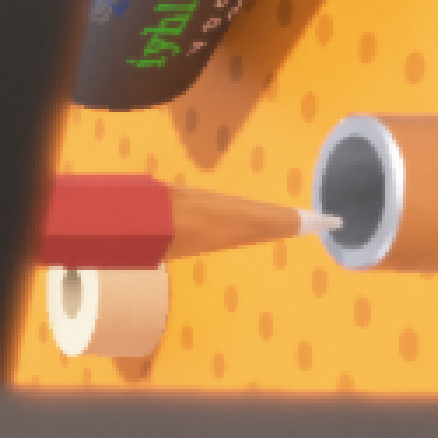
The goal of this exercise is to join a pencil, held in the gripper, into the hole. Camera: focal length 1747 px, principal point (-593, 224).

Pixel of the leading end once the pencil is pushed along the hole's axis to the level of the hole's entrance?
(341, 223)
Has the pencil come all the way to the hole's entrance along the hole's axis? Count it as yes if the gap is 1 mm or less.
Yes
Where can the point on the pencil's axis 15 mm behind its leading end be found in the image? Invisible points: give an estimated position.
(186, 221)
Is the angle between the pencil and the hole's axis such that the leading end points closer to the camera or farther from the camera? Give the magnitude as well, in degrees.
0.4 deg farther
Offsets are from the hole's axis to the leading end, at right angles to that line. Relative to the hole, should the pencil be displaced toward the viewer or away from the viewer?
Toward the viewer
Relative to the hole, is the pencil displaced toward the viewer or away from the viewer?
Away from the viewer
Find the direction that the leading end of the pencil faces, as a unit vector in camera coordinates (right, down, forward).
[1.00, 0.01, 0.03]
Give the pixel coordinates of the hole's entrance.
(352, 192)
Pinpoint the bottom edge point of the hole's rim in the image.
(351, 249)
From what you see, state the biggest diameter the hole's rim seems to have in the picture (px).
114
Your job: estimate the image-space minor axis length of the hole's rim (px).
64
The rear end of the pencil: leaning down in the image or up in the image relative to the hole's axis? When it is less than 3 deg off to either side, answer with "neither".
neither
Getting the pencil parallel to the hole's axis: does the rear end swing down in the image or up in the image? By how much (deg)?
0.4 deg up
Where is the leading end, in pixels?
(339, 223)
